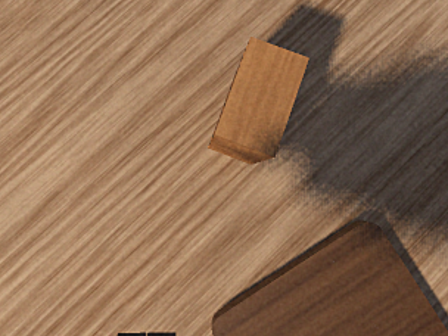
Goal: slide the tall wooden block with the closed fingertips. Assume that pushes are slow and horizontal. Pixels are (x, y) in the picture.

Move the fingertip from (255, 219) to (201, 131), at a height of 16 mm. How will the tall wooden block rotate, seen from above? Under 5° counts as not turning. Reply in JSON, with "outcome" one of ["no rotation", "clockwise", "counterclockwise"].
{"outcome": "clockwise"}
